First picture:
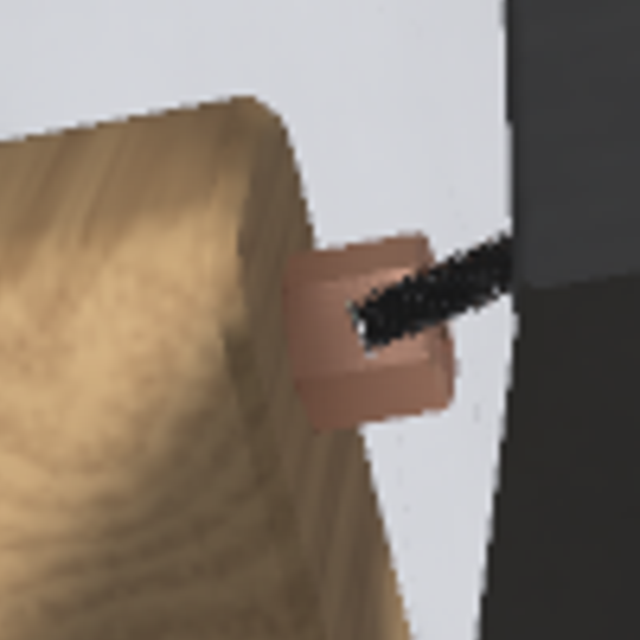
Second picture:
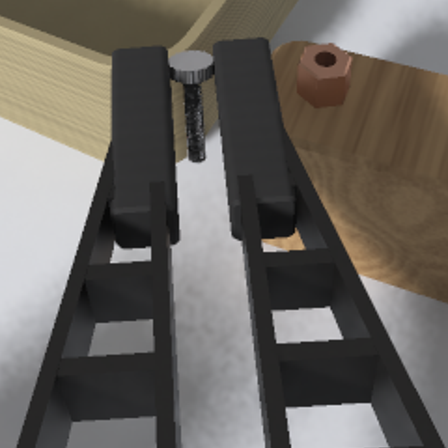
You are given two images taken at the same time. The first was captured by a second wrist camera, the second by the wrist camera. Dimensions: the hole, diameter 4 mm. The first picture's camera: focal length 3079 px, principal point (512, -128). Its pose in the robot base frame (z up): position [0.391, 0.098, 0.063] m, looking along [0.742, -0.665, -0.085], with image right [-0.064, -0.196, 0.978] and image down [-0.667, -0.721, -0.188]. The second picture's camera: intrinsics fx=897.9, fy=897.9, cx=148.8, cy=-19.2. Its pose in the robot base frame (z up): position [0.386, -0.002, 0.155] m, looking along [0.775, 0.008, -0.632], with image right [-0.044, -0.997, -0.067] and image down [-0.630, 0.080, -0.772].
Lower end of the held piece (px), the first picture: (356, 329)
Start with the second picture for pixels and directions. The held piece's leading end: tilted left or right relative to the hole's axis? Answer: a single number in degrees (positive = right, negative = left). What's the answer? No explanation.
+2.6
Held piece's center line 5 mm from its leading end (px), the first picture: (459, 284)
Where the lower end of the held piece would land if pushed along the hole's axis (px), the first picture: (344, 331)
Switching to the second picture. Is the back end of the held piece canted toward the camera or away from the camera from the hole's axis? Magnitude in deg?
Away, 17.5 degrees
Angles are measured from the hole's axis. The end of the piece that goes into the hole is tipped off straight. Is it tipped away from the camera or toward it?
toward
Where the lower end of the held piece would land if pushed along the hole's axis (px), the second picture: (197, 160)
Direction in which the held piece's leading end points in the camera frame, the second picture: [0.07, 0.93, 0.37]
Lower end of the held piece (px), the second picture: (197, 158)
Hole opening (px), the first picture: (440, 318)
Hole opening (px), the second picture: (325, 59)
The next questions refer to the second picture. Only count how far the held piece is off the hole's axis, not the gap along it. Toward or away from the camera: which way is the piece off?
Toward the camera
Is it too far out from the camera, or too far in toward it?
Too far in toward the camera, 24 mm.
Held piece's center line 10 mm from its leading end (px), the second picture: (193, 104)
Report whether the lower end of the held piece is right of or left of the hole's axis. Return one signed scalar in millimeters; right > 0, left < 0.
-21
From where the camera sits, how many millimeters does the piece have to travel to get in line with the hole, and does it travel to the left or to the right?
21 mm, to the right
